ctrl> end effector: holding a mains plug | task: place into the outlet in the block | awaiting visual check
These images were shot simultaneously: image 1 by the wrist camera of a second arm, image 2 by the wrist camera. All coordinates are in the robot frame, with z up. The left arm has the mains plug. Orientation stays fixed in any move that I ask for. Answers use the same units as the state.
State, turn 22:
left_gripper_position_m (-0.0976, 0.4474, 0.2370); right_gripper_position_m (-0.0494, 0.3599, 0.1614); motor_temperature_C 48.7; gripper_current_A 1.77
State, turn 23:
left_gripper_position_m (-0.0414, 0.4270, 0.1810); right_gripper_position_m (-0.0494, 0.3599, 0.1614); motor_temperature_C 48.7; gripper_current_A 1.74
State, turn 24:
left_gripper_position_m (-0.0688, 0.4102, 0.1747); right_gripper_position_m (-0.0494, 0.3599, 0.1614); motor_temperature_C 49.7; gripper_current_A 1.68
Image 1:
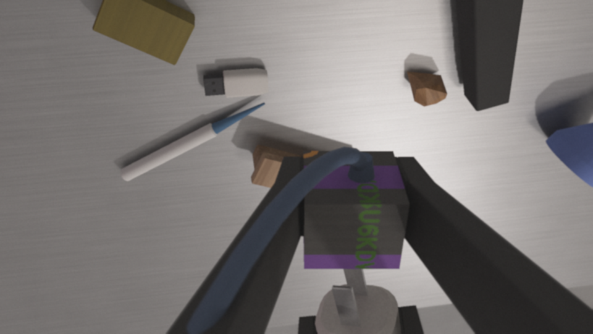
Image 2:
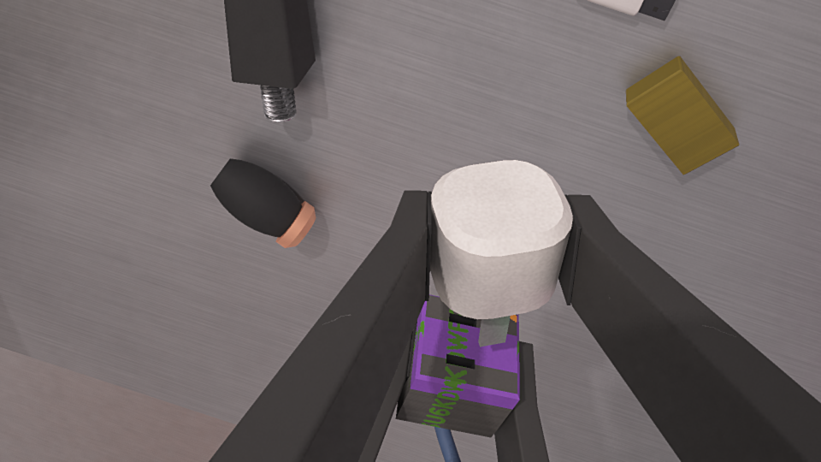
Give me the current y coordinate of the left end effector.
0.4102 m

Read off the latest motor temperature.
49.7 C

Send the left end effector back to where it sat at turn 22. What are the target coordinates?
(-0.0976, 0.4474, 0.2370)

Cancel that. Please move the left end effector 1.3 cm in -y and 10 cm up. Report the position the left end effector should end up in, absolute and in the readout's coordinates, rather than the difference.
(-0.0688, 0.3972, 0.2747)
